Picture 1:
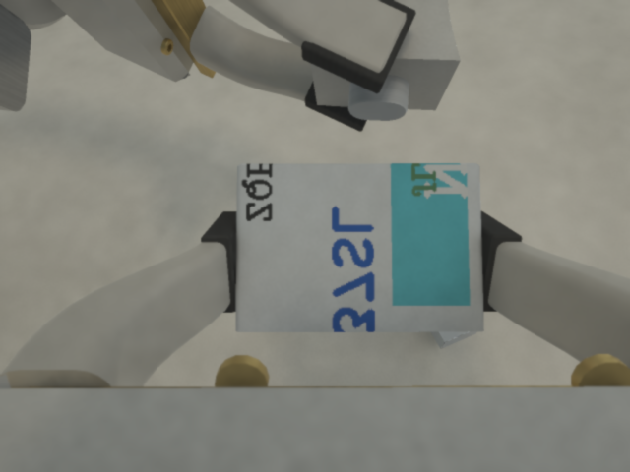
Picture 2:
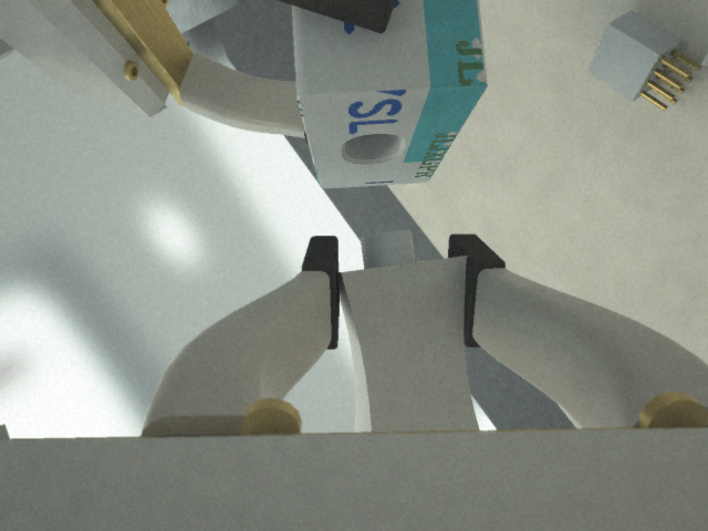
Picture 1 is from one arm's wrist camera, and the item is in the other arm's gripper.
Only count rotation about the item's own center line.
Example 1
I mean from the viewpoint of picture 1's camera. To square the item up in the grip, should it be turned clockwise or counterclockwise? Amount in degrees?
6° clockwise
